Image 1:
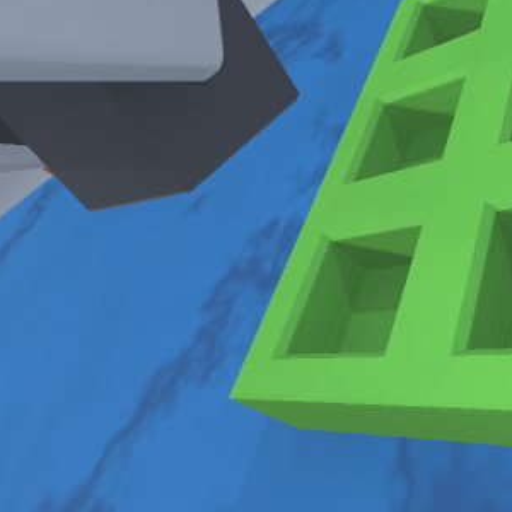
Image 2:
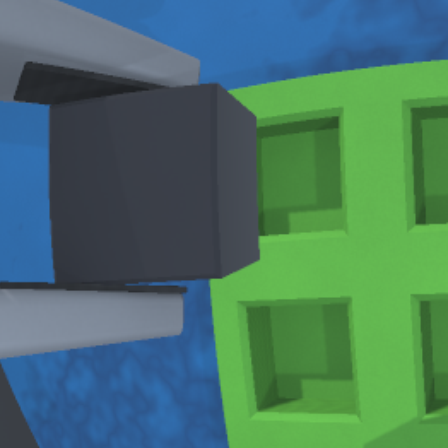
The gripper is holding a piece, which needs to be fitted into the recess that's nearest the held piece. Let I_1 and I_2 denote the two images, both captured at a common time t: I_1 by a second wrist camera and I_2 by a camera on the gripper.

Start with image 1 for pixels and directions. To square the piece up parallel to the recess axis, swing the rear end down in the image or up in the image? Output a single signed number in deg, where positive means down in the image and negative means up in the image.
15.8

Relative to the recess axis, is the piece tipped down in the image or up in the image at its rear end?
up

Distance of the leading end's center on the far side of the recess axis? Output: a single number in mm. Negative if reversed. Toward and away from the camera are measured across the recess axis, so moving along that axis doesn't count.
-6.3

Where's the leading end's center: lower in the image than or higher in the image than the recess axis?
higher

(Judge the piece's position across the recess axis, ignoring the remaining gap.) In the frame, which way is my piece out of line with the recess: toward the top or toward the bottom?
top

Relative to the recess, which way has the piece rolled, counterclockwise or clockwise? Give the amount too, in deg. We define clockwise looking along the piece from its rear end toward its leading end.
clockwise, 1.7°

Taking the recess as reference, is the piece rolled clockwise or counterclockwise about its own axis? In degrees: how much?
clockwise, 1.7°
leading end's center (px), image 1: (199, 154)
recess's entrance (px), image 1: (348, 285)
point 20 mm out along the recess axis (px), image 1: (284, 239)
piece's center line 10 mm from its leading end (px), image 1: (160, 103)
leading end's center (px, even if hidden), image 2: (190, 192)
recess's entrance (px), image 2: (284, 177)
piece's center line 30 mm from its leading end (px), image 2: (130, 187)
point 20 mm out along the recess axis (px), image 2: (250, 169)
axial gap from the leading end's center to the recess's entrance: 46.0 mm
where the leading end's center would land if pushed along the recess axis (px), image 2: (284, 202)
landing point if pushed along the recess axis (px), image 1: (371, 284)

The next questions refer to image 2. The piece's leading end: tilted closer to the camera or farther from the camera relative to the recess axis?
farther

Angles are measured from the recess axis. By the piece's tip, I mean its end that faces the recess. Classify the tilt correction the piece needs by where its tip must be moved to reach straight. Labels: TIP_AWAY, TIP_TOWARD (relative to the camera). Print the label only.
TIP_TOWARD
